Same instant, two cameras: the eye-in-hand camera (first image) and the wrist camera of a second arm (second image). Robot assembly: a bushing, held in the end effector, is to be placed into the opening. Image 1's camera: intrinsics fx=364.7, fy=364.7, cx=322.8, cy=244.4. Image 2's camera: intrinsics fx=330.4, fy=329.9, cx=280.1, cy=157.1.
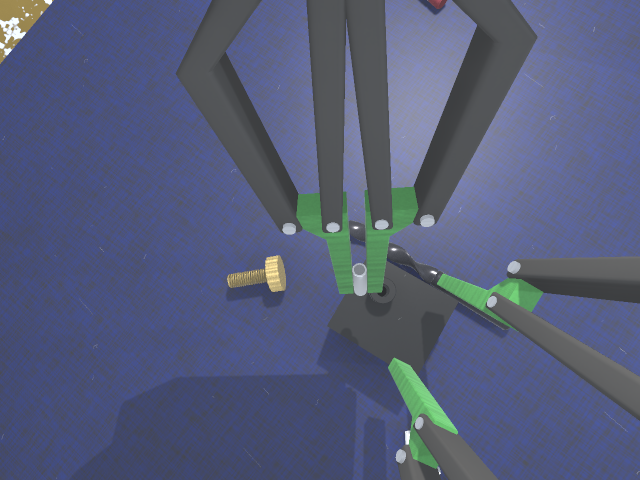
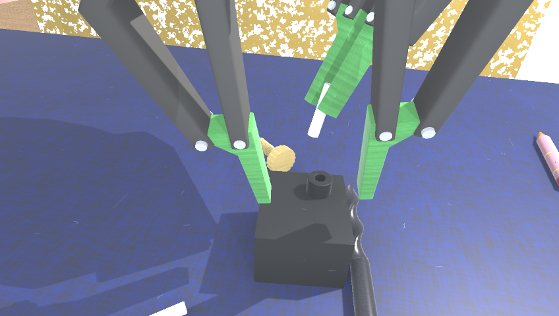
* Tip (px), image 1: (360, 289)
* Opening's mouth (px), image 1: (382, 290)
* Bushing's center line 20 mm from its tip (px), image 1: (359, 277)
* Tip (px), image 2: (312, 135)
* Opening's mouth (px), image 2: (320, 177)
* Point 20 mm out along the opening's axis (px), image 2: (324, 149)
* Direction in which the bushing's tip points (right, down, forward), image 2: [-0.27, 0.86, 0.44]
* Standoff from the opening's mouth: 22 mm
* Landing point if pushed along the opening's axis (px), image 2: (309, 166)
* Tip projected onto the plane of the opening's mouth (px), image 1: (360, 290)

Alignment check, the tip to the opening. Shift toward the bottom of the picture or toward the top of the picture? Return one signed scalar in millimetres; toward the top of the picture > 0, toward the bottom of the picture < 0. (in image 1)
0

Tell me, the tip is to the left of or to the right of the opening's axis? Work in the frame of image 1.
Left

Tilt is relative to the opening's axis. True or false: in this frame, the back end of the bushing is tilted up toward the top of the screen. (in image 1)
True

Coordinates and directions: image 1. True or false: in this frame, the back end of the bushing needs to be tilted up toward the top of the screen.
False

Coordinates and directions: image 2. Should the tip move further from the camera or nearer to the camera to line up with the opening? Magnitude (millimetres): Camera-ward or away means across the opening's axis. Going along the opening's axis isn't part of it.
10 mm nearer

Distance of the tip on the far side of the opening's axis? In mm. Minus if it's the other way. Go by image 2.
10
